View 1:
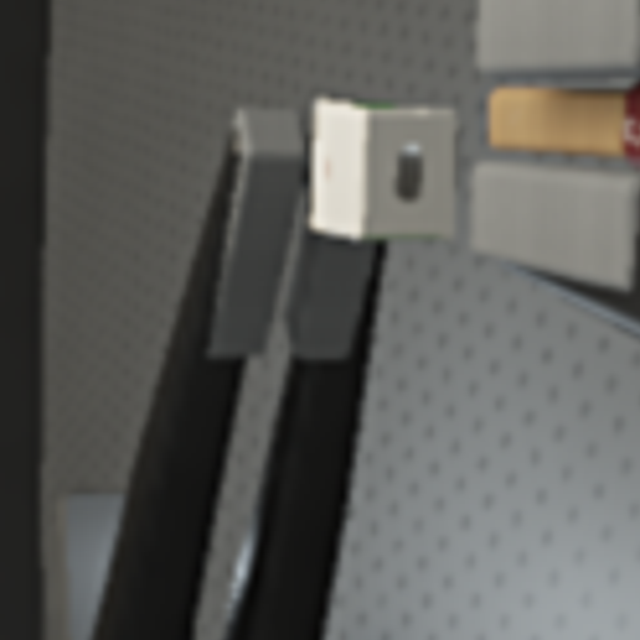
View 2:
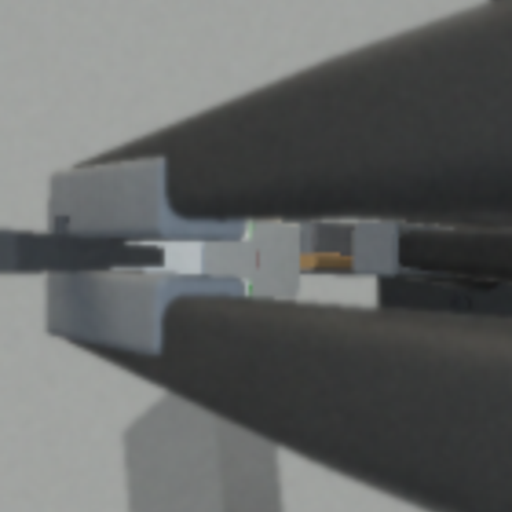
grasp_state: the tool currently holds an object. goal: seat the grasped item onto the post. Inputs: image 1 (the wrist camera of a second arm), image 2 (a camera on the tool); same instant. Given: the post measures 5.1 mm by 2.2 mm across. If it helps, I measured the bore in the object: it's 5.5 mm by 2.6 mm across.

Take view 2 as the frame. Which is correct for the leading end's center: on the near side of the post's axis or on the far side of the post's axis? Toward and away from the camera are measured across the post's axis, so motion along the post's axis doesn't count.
Near side

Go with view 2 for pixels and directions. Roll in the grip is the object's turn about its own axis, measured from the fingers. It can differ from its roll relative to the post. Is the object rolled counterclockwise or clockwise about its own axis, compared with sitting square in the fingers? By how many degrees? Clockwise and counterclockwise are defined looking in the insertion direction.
0°
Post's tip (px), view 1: (502, 119)
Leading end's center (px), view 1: (409, 175)
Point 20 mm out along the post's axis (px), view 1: (434, 117)
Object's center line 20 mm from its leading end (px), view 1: (357, 168)
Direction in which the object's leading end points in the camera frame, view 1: [0.33, 0.00, -0.94]
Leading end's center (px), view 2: (257, 259)
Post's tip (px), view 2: (300, 261)
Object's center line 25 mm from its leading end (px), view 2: (166, 256)
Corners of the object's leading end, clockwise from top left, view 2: (215, 222), (301, 223), (299, 298), (213, 294)
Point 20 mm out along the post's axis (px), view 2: (243, 259)
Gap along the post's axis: 27.8 mm
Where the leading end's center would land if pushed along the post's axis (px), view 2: (335, 262)
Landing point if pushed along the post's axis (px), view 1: (500, 187)
